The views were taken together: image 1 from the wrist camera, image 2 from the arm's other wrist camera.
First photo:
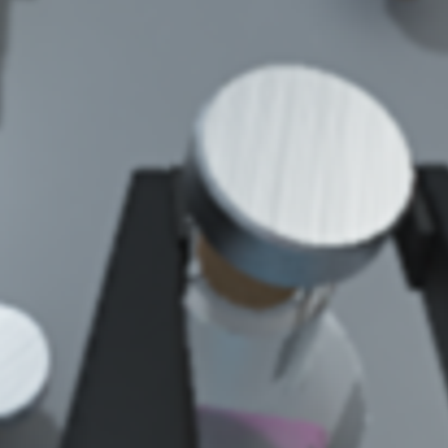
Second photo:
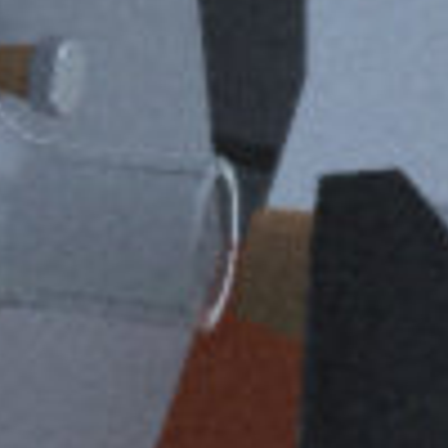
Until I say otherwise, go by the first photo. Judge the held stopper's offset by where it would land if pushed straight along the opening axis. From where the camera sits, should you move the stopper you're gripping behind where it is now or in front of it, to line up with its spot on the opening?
Behind
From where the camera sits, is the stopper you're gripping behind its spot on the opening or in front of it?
In front
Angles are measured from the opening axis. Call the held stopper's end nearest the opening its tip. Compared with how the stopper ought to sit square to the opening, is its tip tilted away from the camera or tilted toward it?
Toward it
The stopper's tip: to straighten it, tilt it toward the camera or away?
Away, by 2°.
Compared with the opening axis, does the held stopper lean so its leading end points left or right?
Left
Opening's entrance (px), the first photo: (250, 255)
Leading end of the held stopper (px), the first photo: (250, 259)
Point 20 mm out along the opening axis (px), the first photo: (264, 189)
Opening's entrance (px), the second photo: (215, 244)
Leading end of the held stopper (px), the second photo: (247, 260)
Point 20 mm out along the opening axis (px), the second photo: (339, 258)
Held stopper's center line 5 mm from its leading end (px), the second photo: (279, 268)
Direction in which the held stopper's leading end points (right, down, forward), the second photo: [-0.96, -0.21, 0.20]
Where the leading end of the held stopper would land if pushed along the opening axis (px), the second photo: (208, 256)
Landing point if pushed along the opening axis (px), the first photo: (246, 279)
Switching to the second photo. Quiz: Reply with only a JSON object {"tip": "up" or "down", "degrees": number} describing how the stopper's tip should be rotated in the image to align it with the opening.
{"tip": "down", "degrees": 7}
